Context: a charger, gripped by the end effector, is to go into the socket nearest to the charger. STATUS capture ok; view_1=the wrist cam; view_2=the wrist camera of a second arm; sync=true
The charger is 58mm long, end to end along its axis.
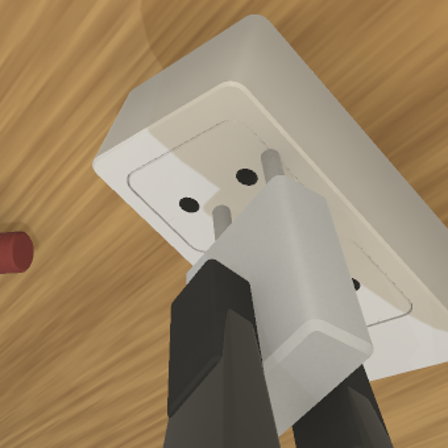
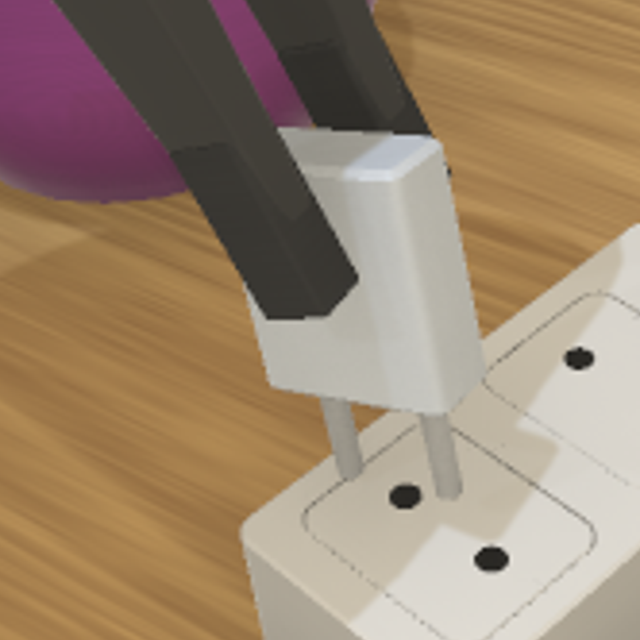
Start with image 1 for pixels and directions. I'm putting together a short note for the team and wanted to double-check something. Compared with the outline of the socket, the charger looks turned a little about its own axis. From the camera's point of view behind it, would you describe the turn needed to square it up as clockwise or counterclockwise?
Clockwise
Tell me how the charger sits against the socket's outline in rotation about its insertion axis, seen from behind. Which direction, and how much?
Counterclockwise, 14.0 degrees
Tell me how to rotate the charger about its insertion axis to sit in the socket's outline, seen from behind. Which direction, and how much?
Clockwise, 14.0 degrees
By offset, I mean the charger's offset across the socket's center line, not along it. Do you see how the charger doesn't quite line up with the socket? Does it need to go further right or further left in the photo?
It needs to go further left.
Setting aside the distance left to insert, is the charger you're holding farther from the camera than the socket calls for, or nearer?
Nearer
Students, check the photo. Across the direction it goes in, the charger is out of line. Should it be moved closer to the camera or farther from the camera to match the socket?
Farther
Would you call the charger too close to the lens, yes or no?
Yes
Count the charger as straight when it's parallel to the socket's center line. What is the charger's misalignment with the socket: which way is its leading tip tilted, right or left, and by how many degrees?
Left, 15.0 degrees
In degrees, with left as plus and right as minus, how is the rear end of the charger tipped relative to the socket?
-15.0°
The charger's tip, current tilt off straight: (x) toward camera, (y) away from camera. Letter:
y
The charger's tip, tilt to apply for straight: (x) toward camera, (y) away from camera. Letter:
x
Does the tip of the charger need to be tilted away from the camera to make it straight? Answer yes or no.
no
